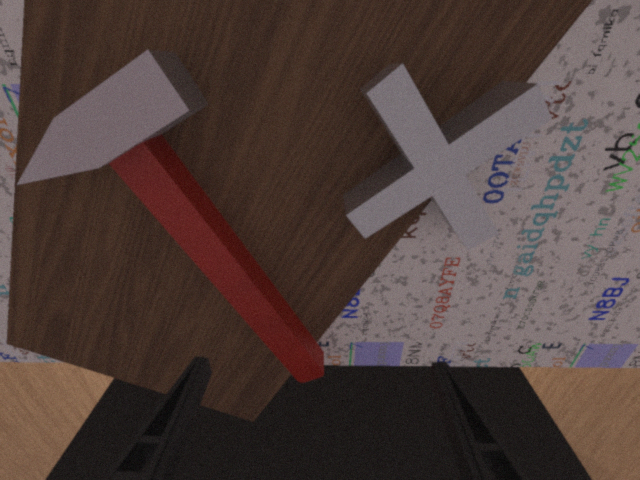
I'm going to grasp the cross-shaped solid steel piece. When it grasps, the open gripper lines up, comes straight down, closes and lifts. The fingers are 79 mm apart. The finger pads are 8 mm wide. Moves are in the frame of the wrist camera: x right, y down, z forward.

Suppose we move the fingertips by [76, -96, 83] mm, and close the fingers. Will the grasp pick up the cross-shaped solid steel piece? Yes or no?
Yes
